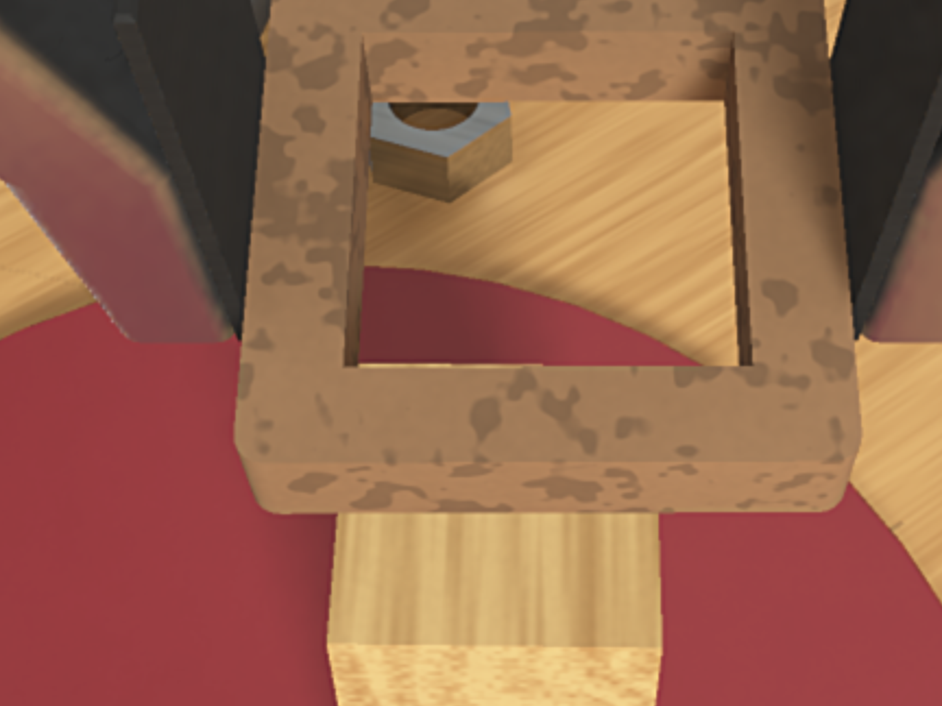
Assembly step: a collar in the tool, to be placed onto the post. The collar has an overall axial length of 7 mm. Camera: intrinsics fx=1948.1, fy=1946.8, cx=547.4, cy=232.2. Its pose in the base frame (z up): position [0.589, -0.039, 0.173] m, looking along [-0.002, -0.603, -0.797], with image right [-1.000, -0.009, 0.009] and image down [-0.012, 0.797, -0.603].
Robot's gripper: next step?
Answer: Tilt the collar's tail end 7° further from the camera, pivoting on its leading end. Shift the collar 0.31 cm to the left and 0.43 cm nearer to the camera. Then push it straight on.
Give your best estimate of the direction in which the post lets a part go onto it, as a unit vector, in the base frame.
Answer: [0.00, 0.00, -1.00]
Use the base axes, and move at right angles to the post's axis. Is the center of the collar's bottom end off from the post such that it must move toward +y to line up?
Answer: yes
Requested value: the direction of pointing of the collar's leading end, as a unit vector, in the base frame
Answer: [-0.01, -0.13, -0.99]
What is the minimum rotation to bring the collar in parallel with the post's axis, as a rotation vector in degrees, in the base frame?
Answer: [7, -1, 0]
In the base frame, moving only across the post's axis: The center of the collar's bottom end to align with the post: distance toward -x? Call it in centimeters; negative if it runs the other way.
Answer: -0.31
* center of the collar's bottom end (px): (548, 255)
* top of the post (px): (498, 498)
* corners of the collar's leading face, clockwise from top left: (289, 30), (806, 28), (846, 514), (250, 515)
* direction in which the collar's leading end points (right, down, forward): [0.01, 0.50, 0.87]
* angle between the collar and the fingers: 5°
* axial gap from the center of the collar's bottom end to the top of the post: 2.12 cm
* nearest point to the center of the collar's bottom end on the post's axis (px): (494, 315)
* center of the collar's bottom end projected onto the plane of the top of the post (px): (545, 442)
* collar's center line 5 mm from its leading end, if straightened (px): (549, 202)
